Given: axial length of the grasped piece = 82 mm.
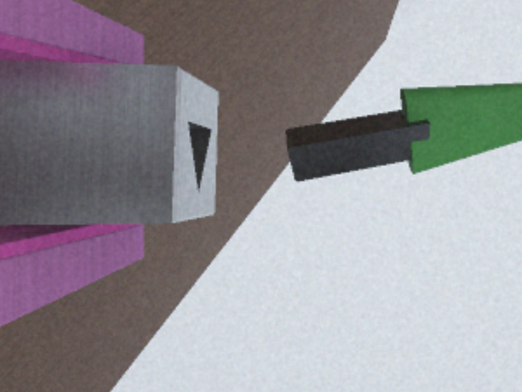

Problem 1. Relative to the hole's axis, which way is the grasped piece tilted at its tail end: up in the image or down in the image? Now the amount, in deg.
up, 11 degrees
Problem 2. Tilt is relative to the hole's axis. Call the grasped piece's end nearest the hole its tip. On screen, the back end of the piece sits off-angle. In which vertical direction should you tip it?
Down
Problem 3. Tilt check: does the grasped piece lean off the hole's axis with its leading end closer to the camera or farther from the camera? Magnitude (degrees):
closer, 6 degrees
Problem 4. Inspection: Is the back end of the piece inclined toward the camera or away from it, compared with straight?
The back end is inclined 6° away from the camera.
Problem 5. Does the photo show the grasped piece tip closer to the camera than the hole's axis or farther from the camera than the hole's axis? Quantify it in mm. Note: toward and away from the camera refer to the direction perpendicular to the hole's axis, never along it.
farther, 8.2 mm
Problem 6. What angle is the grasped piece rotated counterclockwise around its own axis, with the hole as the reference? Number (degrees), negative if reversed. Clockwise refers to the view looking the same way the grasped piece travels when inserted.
25
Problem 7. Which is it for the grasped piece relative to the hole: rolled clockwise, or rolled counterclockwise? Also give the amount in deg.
counterclockwise, 25 degrees
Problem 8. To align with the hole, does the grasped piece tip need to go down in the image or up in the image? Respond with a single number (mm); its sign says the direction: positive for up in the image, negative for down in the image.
0.6
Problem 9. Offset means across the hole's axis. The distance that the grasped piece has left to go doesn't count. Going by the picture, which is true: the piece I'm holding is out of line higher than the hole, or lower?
lower
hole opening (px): (199, 148)
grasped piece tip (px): (289, 153)
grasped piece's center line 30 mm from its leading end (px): (473, 120)
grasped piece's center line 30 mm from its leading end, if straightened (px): (480, 155)
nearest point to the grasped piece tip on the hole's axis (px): (280, 149)
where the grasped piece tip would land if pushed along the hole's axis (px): (216, 152)
